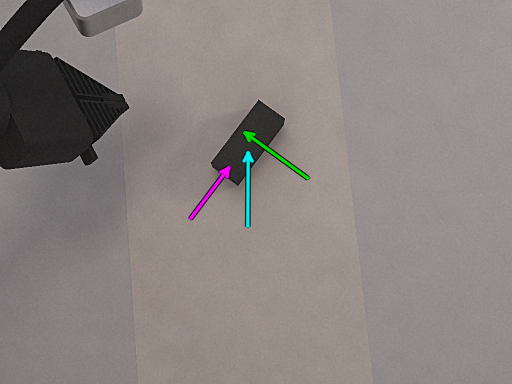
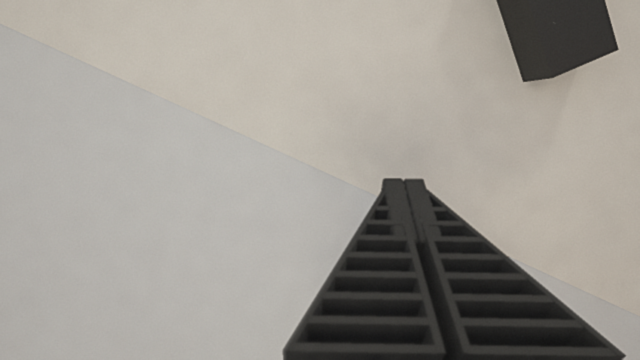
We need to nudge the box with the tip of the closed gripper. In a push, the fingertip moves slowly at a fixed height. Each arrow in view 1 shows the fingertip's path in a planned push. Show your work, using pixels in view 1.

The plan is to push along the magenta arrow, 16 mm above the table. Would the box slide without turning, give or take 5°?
Center of mass: [248, 143]
Path: [190, 218] to [228, 168]
The line of the push goes through the center of mass.
That leaves almost no lever to turn it.
Answer: Yes.
